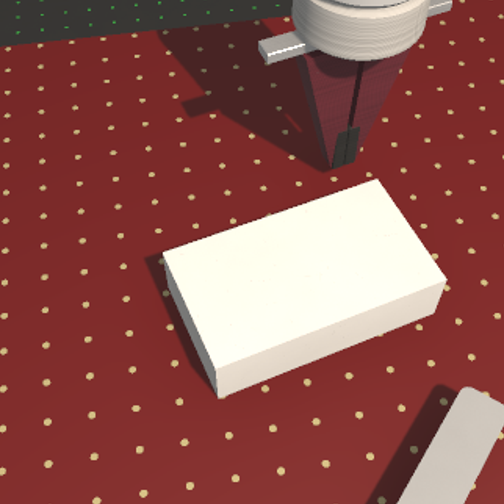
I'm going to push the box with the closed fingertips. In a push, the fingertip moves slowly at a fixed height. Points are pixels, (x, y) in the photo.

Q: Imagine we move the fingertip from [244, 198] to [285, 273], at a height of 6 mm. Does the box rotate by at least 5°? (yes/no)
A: no
